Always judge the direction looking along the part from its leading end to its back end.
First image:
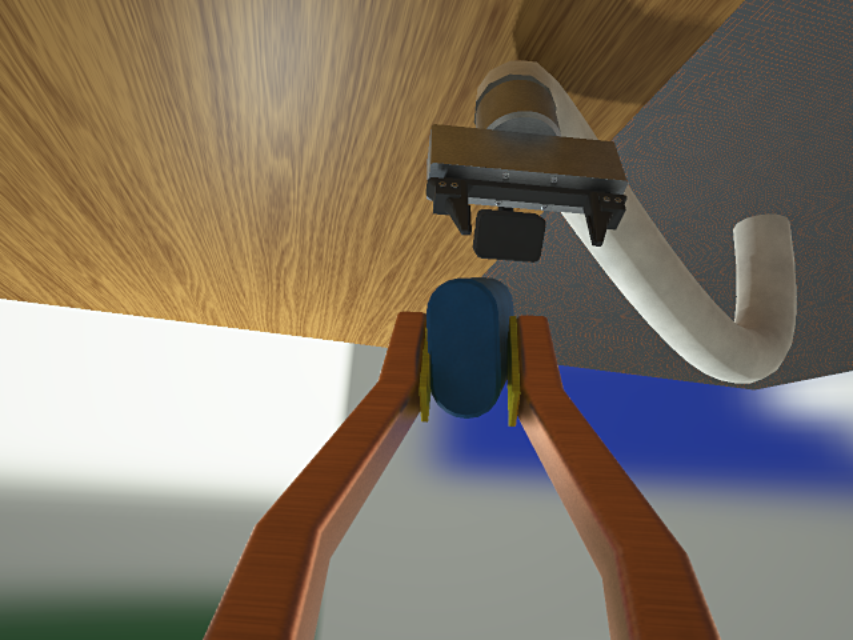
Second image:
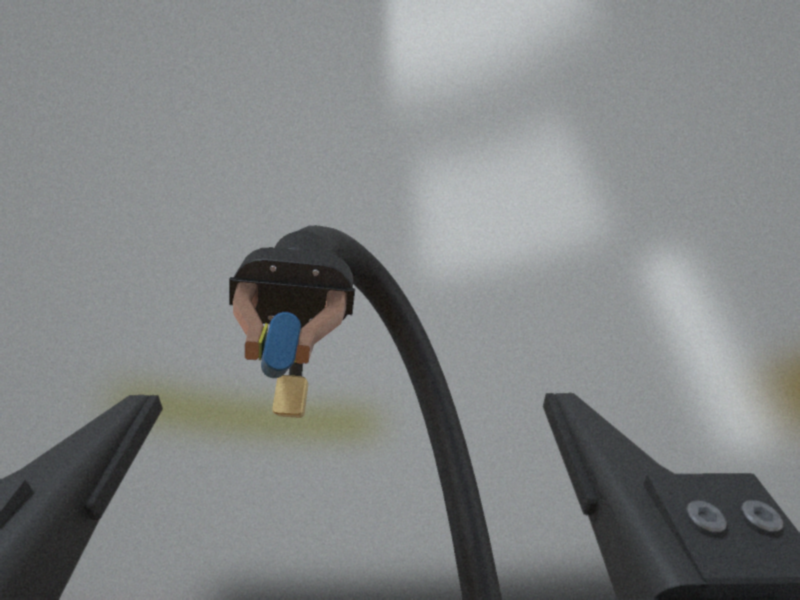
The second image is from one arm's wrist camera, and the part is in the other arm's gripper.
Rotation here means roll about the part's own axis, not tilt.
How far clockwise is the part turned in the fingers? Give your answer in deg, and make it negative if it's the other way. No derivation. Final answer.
5
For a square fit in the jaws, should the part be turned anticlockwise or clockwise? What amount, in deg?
5° anticlockwise
